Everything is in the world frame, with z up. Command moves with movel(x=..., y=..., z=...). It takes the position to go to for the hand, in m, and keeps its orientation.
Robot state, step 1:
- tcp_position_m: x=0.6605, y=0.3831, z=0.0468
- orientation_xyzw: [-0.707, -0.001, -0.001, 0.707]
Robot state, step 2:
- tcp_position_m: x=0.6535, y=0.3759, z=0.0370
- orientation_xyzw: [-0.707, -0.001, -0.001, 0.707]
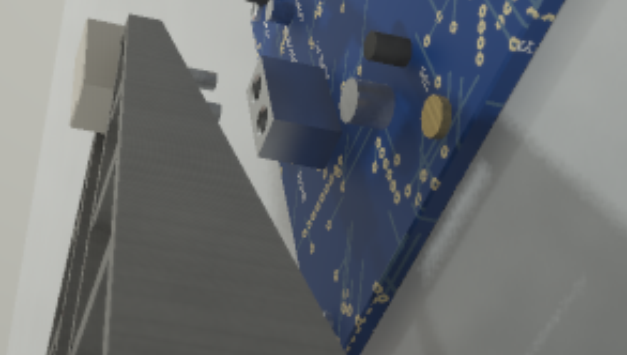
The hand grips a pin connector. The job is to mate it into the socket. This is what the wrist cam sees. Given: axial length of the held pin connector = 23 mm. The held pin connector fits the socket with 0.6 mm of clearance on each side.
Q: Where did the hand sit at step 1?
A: x=0.6605, y=0.3831, z=0.0468
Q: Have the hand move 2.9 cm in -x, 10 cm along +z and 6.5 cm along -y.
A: movel(x=0.6245, y=0.3109, z=0.1370)
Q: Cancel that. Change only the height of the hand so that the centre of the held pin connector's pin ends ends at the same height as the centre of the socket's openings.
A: movel(x=0.6535, y=0.3759, z=0.0295)
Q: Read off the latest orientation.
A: [-0.707, -0.001, -0.001, 0.707]
